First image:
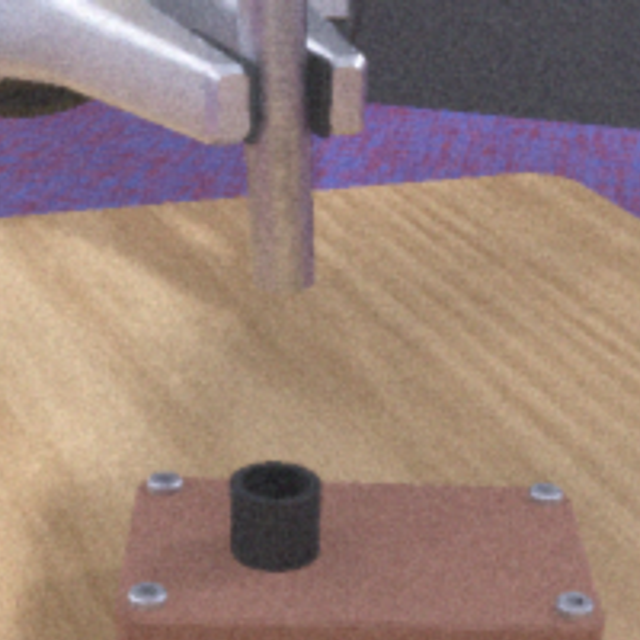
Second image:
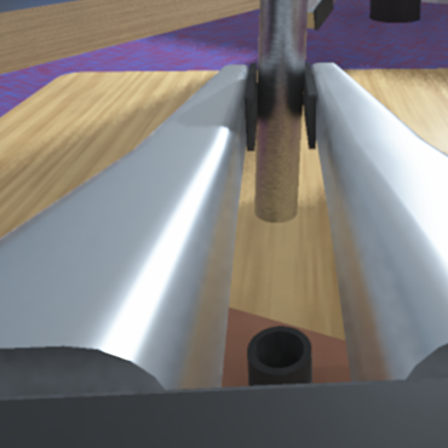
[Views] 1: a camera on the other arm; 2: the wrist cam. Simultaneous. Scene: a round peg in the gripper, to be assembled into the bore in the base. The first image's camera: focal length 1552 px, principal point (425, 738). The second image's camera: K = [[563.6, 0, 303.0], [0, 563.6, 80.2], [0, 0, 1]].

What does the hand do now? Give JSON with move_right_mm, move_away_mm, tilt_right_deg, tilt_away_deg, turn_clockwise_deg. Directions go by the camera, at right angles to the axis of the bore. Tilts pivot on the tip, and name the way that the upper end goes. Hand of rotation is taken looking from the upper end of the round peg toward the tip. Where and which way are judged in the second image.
{"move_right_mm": 0.0, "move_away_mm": -2.5, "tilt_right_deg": -3, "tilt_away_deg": 0, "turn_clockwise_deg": 0}

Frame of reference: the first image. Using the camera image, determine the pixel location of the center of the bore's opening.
(275, 482)

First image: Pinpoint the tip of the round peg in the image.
(284, 281)

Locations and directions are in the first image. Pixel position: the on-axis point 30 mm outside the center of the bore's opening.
(276, 315)

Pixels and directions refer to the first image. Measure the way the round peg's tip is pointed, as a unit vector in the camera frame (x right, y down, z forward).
[-0.01, 0.79, 0.62]

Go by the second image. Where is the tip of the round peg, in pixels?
(275, 211)

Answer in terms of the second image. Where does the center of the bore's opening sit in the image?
(279, 348)

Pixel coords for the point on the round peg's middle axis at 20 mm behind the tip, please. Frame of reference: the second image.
(279, 130)

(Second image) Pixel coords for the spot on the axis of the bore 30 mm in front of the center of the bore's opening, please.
(276, 242)

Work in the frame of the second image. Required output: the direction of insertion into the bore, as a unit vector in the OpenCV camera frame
[0.01, 0.96, 0.30]

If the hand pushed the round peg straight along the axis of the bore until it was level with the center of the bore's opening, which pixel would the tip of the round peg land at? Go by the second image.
(279, 341)

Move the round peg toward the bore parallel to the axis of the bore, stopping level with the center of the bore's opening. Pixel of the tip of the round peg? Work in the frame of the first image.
(281, 488)
